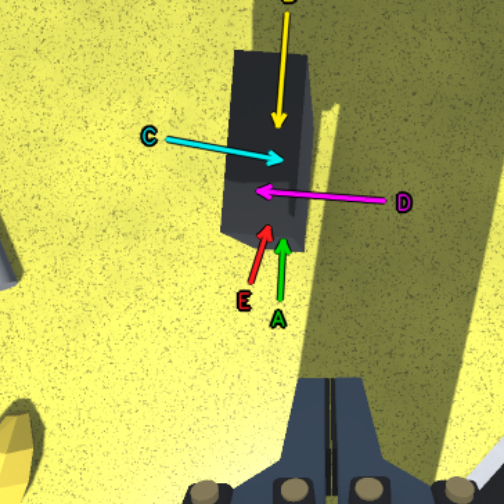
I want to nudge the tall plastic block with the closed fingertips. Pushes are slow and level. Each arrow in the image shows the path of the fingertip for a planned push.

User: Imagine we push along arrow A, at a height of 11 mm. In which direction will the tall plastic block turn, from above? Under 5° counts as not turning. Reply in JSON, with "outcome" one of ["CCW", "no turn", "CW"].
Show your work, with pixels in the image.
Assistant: The push goes from [280, 299] to [283, 241].
In the image, it goes mostly up.
The center of mass is at [275, 170]. Projected to the push's height, it's at [282, 184].
The push's line passes through the center of mass.
Pushing up, through the center of mass, slides it with almost no turn.
Answer: {"outcome": "no turn"}
